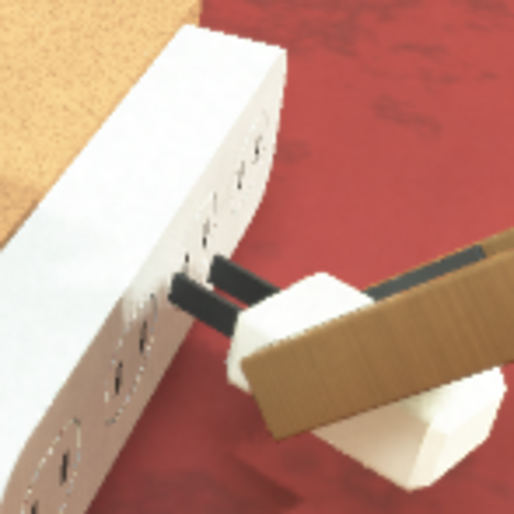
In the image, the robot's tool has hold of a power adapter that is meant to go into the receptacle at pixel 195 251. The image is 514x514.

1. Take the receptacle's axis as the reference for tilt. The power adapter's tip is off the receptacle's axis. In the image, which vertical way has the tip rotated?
Up

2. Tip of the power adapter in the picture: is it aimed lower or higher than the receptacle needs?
higher

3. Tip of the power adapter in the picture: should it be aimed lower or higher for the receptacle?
lower

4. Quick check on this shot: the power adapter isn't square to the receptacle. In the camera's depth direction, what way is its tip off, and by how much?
Away from the camera, 16°

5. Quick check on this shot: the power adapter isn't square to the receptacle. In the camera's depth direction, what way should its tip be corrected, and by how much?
Toward the camera, 16°

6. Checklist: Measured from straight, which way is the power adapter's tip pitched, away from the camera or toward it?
The tip is pitched 16° away from the camera.

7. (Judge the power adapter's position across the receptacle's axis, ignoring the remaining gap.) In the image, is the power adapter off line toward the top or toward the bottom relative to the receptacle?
Toward the bottom

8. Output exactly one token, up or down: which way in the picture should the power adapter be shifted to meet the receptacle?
up

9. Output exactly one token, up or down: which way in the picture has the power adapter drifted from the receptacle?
down

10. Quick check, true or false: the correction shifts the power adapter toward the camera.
False

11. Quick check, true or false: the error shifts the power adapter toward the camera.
True

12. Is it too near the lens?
Yes

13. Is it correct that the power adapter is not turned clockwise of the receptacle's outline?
No
